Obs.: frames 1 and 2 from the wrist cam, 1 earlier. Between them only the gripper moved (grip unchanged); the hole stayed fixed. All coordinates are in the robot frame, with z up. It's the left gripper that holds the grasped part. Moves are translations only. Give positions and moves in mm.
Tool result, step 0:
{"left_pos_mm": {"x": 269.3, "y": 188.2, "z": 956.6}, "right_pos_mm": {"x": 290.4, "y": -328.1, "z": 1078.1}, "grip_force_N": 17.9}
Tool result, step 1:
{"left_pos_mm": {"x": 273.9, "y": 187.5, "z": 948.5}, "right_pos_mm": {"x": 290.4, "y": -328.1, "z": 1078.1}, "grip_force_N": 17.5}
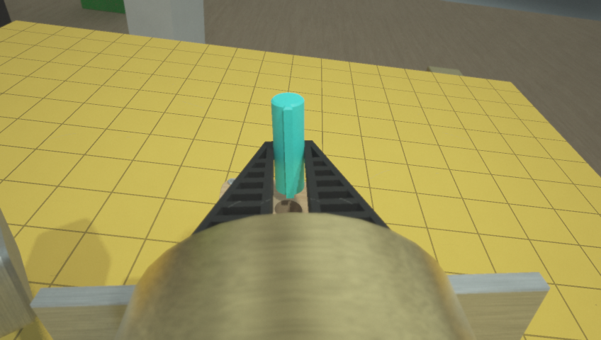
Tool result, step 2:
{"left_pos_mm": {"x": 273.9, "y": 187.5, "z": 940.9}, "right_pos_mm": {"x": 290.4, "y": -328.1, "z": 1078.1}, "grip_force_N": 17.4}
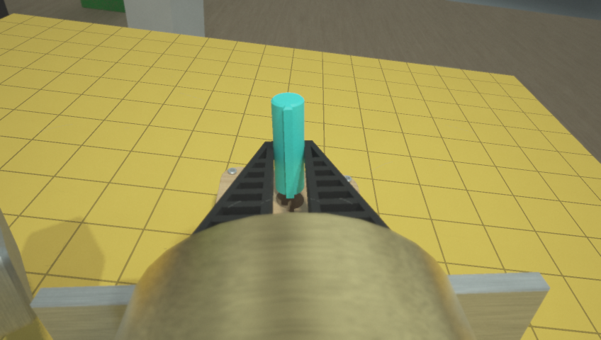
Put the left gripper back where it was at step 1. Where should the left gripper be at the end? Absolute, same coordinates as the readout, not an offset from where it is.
{"x": 273.9, "y": 187.5, "z": 948.5}
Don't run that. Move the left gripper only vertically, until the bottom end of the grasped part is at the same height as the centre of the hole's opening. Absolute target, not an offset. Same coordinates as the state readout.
{"x": 273.9, "y": 187.5, "z": 933.5}
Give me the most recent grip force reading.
17.4 N
